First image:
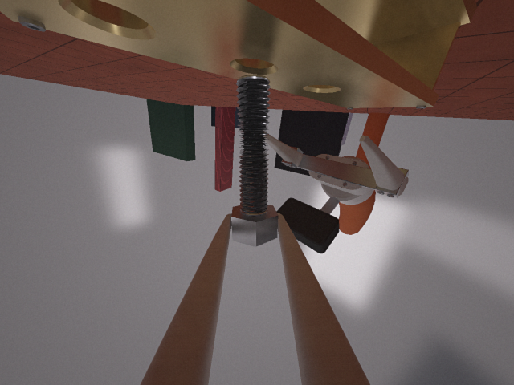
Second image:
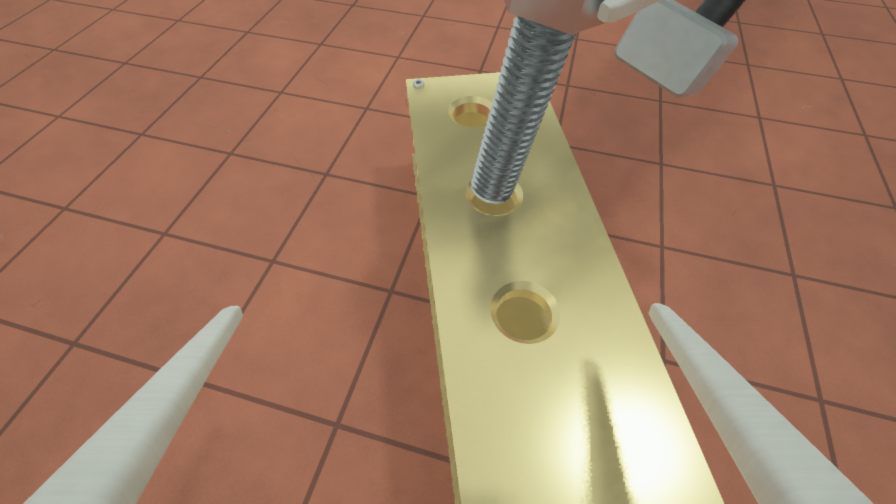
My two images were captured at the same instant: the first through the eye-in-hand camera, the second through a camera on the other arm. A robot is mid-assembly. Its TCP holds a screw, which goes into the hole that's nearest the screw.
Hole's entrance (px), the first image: (254, 67)
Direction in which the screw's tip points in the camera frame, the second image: [-0.13, 0.54, 0.83]
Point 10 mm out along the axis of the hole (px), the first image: (252, 93)
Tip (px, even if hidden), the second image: (491, 188)
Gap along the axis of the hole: 5 mm
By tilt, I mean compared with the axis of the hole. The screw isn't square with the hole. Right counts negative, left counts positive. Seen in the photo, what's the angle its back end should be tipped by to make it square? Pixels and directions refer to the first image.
5°
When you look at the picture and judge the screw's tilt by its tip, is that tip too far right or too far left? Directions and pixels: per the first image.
The tip is too far left.
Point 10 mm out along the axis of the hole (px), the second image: (497, 174)
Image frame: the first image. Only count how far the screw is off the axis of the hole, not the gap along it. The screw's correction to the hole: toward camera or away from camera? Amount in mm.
Toward camera, 2 mm.
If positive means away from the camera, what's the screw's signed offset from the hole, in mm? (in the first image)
+2 mm
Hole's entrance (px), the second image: (494, 193)
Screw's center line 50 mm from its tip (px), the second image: (534, 59)
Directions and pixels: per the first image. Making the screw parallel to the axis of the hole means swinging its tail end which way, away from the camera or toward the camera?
Away
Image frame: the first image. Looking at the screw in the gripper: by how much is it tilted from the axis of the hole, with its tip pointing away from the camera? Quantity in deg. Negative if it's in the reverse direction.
5
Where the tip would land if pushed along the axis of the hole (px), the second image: (490, 196)
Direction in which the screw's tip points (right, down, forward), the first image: [0.00, -0.96, -0.29]
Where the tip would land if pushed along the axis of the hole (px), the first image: (254, 68)
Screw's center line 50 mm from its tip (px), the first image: (253, 185)
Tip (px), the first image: (253, 80)
